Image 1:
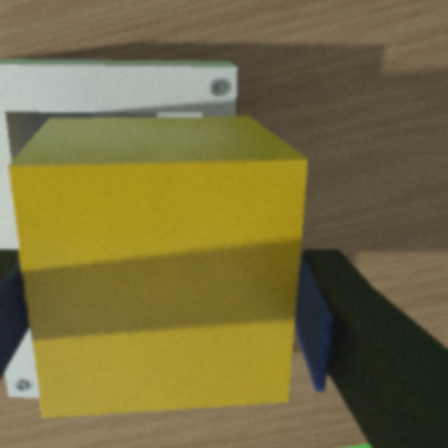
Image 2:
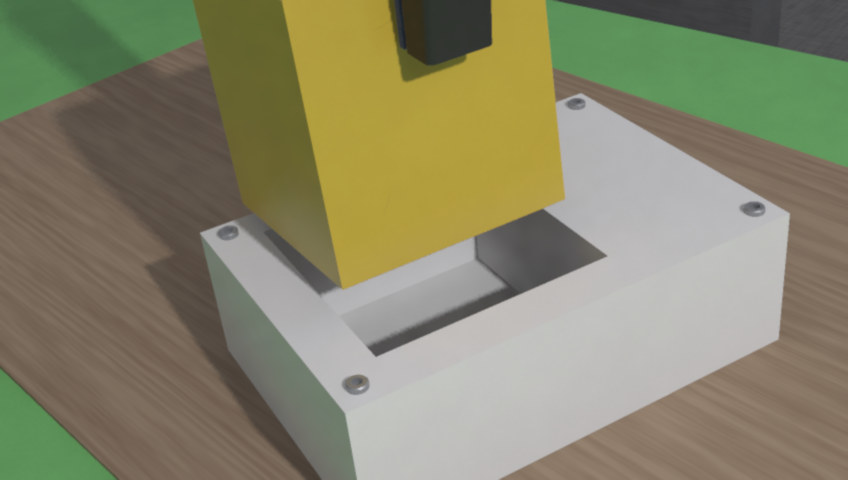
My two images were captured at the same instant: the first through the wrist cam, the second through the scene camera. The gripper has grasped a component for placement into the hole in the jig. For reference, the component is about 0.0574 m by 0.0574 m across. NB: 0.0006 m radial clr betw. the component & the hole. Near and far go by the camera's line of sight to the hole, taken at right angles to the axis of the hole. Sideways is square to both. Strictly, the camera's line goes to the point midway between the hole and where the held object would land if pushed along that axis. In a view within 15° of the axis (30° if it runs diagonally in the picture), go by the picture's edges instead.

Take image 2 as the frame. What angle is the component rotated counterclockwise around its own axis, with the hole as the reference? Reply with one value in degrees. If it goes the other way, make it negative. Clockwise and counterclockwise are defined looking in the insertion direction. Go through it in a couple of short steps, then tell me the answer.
Across its leading end, its midline runs from (288,243) to (497,163)
Matched to the hole, that would run from (287,243) to (498,163)
So it's rolled about 1° counterclockwise
=> +1

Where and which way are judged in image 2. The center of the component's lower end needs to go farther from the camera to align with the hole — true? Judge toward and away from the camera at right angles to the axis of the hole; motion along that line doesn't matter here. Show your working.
Image 2: leading end at (397,201), hole at (428,243)
Image 1: leading end at (153,213), hole at (109,208)
Let g be the gap along the axis, d the offset away from image 2's camera, and s the offset to the right in image 2
s ≈ -6.1 mm
In image 2 it looks 10.7 mm out along the axis: 0.83 g + 0.55 d + 0.01 s = 10.7
In image 1 it looks 12.6 mm across the axis (right is positive): 1.0 d + 0.05 s = 12.6
Solving: g = 4.4 mm, d = 12.9 mm
=> No

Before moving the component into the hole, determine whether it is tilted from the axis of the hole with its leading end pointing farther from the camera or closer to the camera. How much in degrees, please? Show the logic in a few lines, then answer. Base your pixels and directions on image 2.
If it were straight, the component would be seen about 59° from end-on
It's seen about 64° from end-on
Its back end leans 64 - 59 = 5° farther from the camera, so its leading end points closer to the camera
=> 5 deg closer

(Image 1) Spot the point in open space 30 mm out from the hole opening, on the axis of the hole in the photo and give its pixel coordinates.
(93,239)

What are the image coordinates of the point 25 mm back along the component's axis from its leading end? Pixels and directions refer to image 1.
(157,239)

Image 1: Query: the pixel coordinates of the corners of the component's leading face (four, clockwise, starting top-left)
(49,118), (248,115), (241,293), (68,301)

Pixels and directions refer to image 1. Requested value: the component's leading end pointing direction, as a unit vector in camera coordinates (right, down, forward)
[-0.11, -0.42, 0.90]

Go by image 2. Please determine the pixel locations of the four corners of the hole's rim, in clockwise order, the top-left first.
(263,231), (469,154), (608,256), (375,357)

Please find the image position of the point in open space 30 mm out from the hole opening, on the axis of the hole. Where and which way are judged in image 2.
(415,129)

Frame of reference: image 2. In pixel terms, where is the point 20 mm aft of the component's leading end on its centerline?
(383,124)

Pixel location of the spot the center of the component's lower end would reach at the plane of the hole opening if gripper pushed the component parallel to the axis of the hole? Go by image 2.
(399,217)

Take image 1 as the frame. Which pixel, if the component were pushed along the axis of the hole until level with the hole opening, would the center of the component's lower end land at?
(154,209)
